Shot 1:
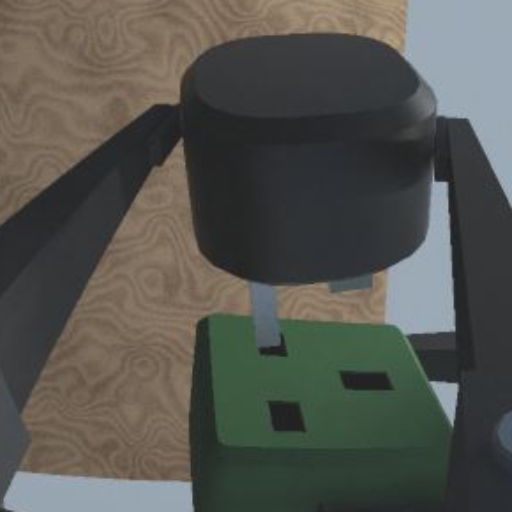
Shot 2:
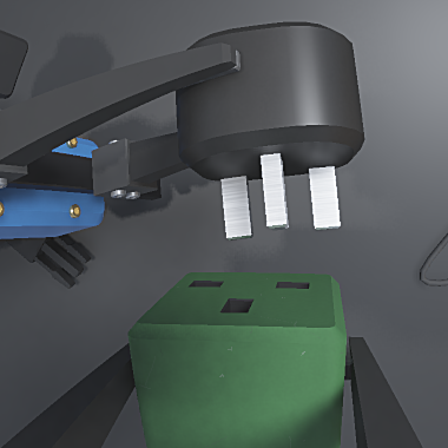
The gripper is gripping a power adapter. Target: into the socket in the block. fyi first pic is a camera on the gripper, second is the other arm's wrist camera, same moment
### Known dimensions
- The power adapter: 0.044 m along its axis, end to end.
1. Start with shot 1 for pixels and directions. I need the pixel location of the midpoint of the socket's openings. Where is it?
(327, 379)

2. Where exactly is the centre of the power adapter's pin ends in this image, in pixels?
(310, 291)

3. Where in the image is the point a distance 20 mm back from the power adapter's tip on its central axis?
(306, 200)

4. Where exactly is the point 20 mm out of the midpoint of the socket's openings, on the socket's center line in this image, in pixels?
(346, 289)

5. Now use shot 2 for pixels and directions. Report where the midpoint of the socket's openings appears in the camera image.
(243, 295)

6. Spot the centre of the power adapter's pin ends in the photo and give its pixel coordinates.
(281, 231)

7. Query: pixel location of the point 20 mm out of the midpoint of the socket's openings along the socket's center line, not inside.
(241, 208)

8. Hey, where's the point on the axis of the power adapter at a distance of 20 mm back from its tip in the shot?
(273, 147)

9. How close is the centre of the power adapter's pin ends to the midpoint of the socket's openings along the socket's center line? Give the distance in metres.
0.0144 m

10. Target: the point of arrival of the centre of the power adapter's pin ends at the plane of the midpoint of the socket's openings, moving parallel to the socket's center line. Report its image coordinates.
(280, 290)

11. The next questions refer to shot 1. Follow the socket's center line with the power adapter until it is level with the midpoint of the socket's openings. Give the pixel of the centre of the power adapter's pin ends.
(298, 352)

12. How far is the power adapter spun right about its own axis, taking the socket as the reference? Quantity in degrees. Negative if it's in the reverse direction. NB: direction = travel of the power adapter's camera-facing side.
1

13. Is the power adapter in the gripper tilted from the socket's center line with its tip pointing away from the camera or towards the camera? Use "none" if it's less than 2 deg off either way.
Away

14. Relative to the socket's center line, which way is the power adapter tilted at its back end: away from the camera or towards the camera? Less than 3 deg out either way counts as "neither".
Towards

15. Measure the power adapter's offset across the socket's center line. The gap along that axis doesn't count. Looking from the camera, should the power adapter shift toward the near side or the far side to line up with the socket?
Near side

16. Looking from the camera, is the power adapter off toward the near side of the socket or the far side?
Far side

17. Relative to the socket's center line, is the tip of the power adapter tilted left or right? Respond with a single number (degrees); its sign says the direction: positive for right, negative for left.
10

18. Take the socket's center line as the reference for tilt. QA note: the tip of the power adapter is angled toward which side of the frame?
Right
